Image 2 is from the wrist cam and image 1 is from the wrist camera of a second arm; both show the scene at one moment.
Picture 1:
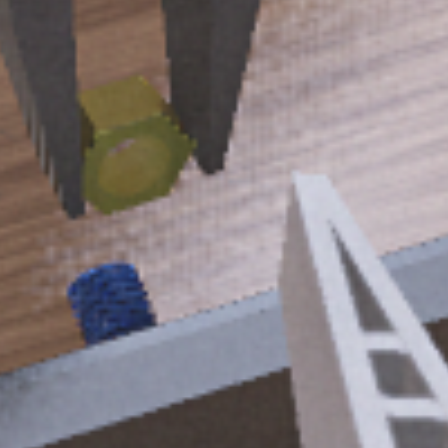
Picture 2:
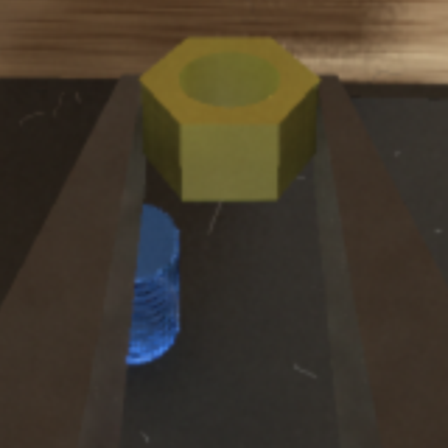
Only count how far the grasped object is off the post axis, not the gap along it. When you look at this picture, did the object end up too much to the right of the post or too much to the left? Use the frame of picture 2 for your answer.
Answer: right
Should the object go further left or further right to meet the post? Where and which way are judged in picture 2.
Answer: left
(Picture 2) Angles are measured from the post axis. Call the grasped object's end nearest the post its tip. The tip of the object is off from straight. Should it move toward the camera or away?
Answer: away
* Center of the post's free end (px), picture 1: (100, 280)
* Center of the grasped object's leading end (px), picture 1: (134, 166)
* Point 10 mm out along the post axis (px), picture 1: (79, 226)
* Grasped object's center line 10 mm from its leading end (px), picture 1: (111, 127)
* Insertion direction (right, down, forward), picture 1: [0.32, 0.83, -0.46]
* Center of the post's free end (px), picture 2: (134, 239)
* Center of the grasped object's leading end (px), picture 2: (229, 151)
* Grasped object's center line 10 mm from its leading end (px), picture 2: (229, 79)
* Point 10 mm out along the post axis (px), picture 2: (132, 190)
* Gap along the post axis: 17.6 mm
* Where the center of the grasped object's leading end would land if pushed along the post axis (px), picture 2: (226, 239)
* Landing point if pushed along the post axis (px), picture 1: (173, 258)
